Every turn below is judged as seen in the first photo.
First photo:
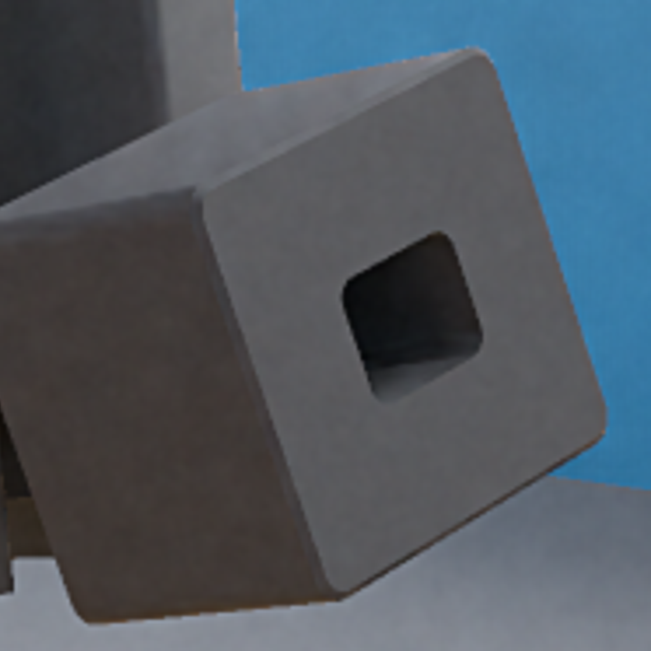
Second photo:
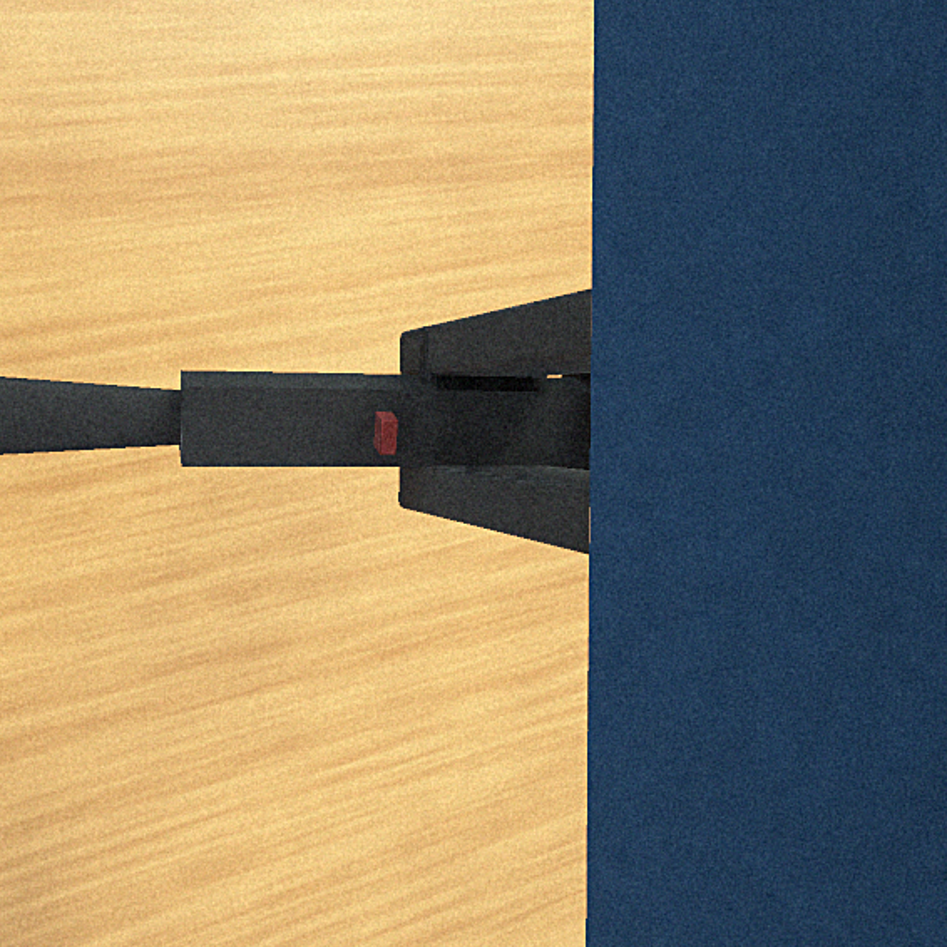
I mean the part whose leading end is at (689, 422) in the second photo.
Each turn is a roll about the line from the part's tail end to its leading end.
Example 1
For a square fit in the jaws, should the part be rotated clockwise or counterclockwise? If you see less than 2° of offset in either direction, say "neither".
clockwise
